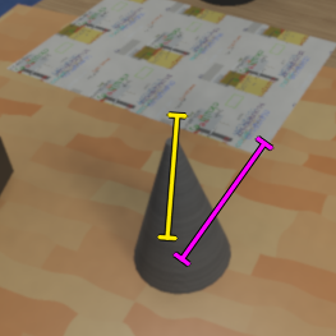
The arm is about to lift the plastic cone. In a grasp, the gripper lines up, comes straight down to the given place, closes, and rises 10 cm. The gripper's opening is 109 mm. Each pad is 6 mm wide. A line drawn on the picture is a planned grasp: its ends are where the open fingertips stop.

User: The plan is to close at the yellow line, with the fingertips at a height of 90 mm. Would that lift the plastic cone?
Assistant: Yes.
